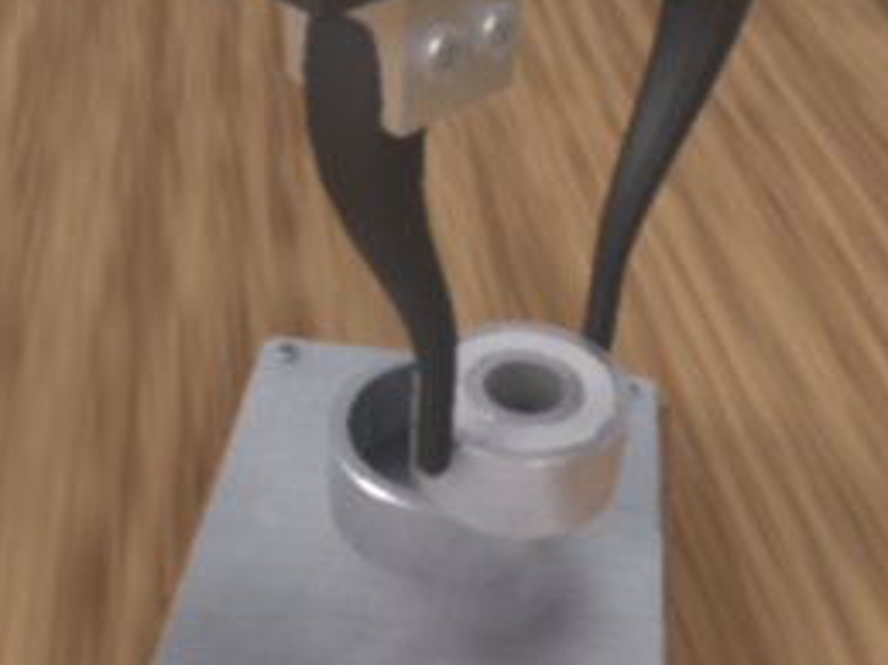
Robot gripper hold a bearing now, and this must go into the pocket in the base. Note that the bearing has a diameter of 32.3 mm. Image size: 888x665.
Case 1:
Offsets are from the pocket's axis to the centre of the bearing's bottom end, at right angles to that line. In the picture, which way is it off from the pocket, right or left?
right

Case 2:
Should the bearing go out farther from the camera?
Yes
